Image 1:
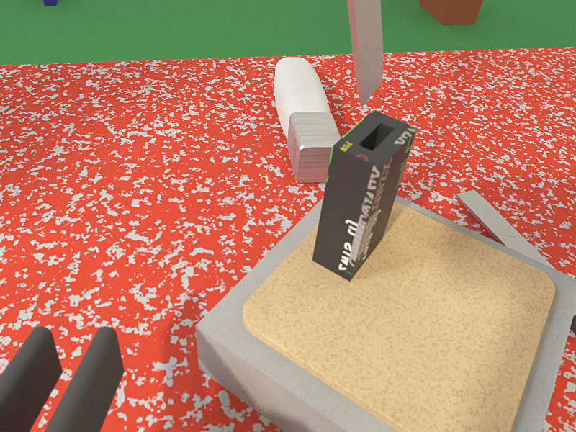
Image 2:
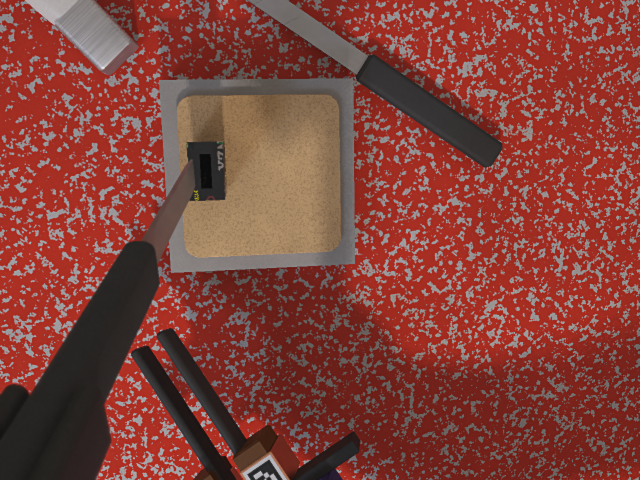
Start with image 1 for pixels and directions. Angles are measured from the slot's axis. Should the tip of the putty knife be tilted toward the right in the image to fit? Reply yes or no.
no
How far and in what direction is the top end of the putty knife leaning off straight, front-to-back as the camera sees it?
14° toward the camera
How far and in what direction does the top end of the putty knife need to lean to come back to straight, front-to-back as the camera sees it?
14° away from the camera
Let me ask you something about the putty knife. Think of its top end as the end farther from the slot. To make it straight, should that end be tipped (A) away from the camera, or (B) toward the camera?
A
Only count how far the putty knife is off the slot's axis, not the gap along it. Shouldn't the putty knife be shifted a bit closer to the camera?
Yes
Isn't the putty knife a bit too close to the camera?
No
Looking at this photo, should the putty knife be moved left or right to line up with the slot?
It should be moved right.
